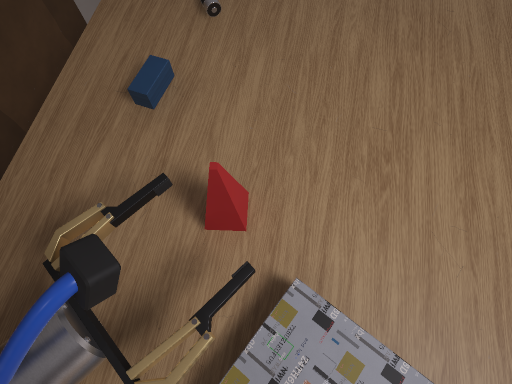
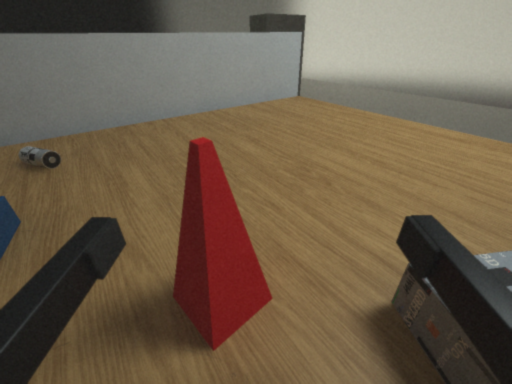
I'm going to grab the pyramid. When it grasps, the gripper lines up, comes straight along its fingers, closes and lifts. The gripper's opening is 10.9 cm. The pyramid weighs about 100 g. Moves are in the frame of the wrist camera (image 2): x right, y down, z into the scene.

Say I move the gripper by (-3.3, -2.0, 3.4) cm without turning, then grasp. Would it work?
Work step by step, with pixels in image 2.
Open fingertips: (94, 182) and (299, 180)
Their height above the table: 9.2 cm
Way in: clear.
The fingers overlap it by 1.7 cm from their tips.
Width at the pads: 2.6 cm
Once gripped, the pads press on it about 15° from head-on.
Weight: about 100 g
Center of mass: (217, 264)
The pads can hold that.
Answer: Yes.

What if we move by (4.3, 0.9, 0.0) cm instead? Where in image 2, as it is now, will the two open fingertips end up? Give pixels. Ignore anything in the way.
(230, 253) and (510, 251)

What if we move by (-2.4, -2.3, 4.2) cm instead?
(119, 177) and (313, 176)
